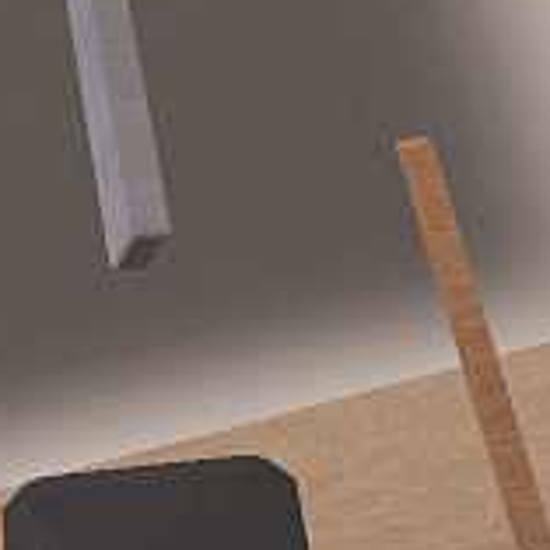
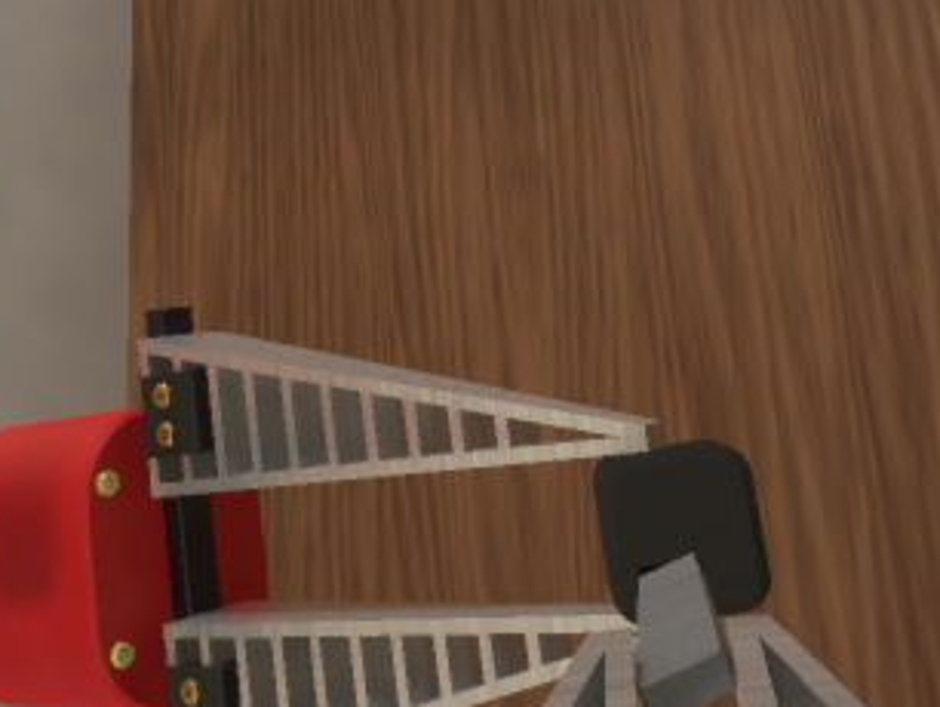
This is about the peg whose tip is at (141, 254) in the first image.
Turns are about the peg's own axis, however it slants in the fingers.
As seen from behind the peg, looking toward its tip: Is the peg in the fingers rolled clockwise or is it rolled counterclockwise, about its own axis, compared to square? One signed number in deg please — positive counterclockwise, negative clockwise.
18
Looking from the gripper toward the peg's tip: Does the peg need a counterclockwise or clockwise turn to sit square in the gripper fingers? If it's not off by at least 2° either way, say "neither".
Clockwise
